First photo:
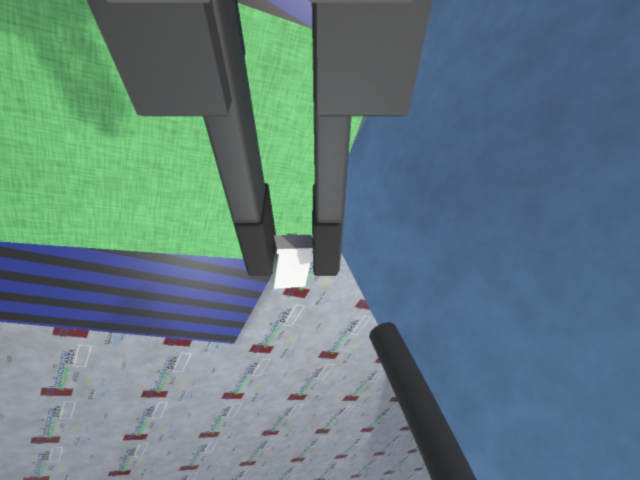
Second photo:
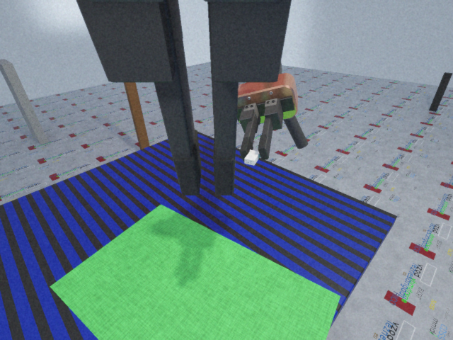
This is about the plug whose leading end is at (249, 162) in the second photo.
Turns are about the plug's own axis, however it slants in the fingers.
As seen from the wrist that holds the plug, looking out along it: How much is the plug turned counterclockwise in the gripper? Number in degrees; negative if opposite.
15
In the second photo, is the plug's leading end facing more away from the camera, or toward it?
toward
